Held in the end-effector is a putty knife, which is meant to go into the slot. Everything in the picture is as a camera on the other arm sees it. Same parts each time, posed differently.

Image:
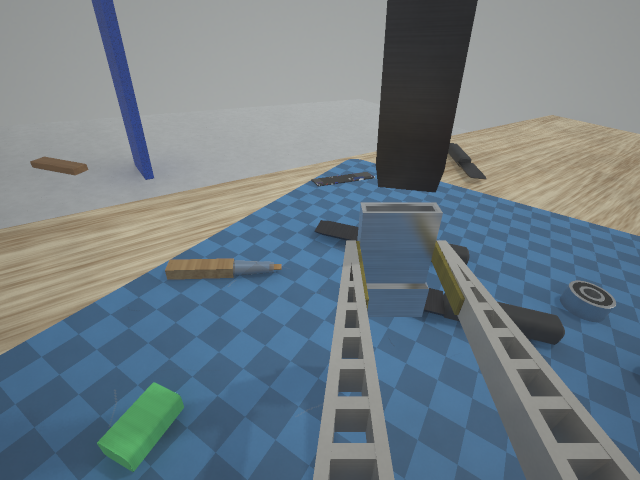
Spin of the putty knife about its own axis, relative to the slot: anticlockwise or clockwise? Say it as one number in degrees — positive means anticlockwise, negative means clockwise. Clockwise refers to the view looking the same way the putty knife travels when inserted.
-17
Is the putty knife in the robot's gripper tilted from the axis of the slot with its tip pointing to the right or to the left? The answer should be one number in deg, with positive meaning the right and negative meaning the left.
2
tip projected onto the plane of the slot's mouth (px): (402, 211)
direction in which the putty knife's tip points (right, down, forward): [0.03, 0.84, 0.55]

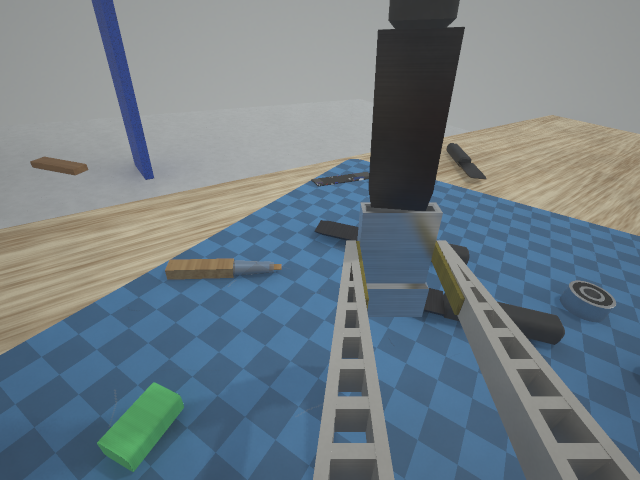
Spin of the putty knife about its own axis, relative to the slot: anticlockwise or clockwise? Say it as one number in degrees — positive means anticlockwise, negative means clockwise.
-12
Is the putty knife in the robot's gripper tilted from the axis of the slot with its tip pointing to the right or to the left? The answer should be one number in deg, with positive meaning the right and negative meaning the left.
2
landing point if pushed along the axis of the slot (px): (397, 210)
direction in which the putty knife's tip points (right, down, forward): [0.03, 0.81, 0.58]

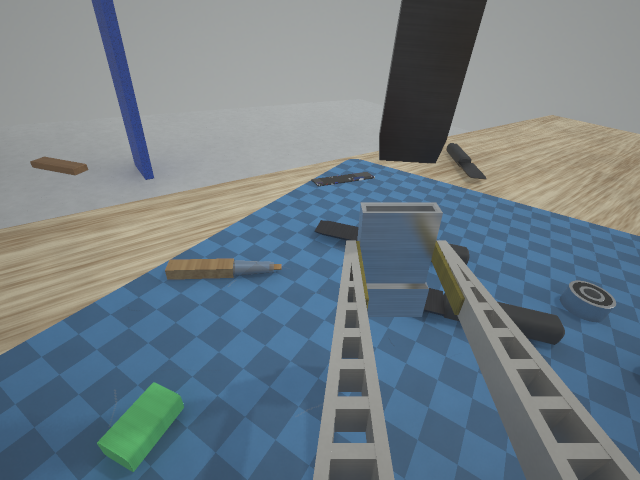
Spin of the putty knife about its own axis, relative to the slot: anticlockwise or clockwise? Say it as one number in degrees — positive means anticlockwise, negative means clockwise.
0
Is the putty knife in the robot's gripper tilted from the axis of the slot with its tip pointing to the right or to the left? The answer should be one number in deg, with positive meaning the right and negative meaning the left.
-4
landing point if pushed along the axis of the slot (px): (400, 206)
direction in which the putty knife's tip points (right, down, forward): [-0.06, 0.82, 0.57]

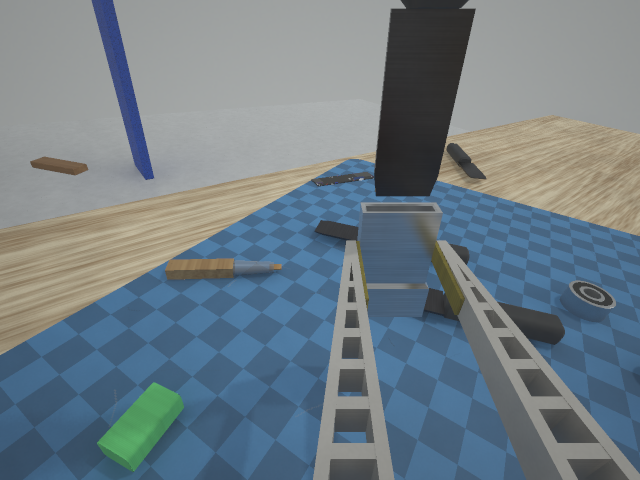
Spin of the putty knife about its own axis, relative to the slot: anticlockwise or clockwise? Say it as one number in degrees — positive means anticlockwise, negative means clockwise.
0
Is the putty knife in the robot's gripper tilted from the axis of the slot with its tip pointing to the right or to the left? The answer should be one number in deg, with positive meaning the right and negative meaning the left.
0
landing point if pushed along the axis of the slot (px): (400, 207)
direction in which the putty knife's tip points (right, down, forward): [0.00, 0.83, 0.56]

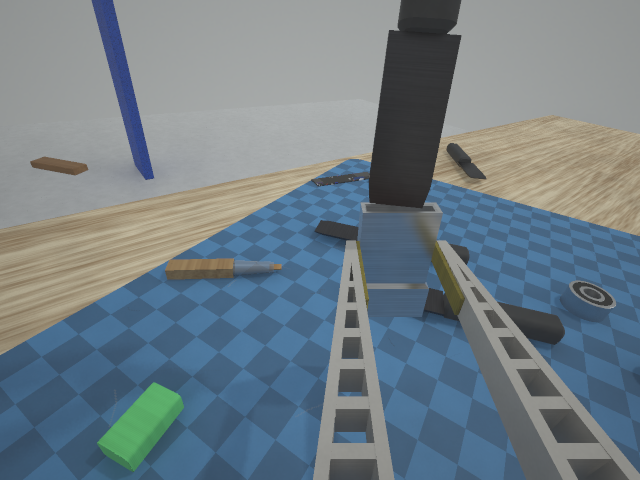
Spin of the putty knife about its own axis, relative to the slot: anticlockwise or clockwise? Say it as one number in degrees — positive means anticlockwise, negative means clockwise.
-6
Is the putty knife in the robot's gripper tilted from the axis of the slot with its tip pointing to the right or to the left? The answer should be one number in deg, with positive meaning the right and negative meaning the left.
-1
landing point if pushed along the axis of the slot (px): (395, 207)
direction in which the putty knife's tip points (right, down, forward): [-0.08, 0.94, 0.34]

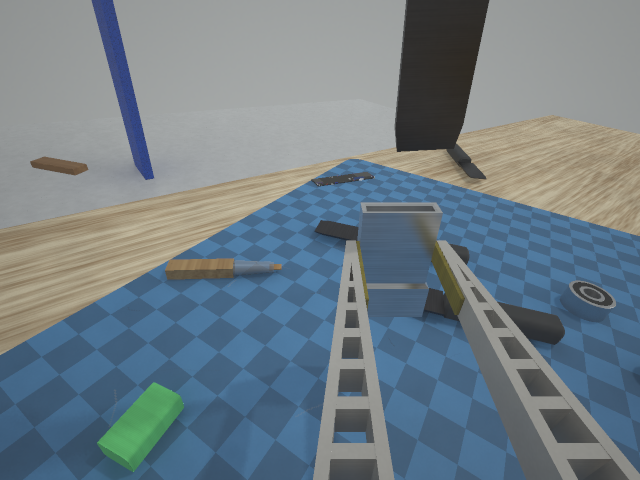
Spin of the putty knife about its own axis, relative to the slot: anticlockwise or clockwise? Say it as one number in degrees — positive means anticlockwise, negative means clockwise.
3
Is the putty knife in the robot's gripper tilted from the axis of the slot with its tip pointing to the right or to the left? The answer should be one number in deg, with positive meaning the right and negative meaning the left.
2
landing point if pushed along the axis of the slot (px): (414, 205)
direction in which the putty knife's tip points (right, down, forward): [0.04, 0.83, 0.56]

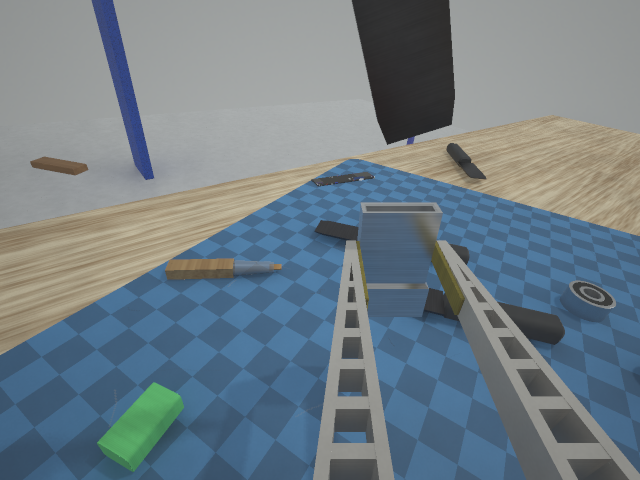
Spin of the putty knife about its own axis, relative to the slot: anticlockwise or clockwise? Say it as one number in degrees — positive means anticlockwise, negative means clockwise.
0
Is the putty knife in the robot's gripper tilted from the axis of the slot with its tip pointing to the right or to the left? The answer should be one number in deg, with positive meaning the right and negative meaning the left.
16
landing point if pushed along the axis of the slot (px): (404, 216)
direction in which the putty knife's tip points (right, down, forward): [0.31, 0.75, 0.58]

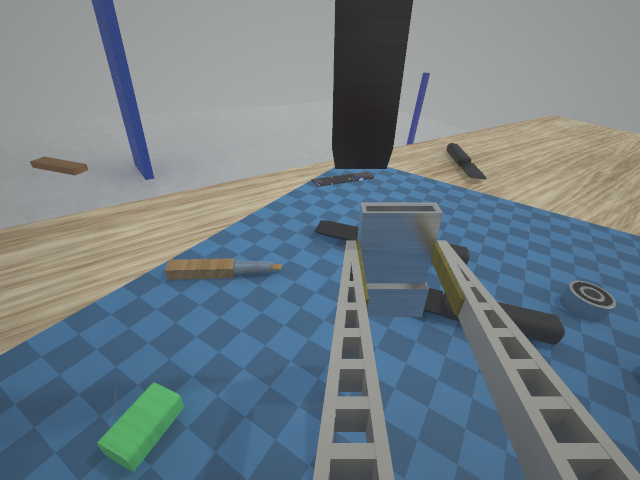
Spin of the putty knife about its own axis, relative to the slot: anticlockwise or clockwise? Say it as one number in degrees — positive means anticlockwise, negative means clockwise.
0
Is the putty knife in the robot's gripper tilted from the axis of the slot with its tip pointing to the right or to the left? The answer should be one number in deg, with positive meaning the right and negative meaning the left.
0
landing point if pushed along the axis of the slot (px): (358, 195)
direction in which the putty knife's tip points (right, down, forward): [0.00, 0.82, 0.57]
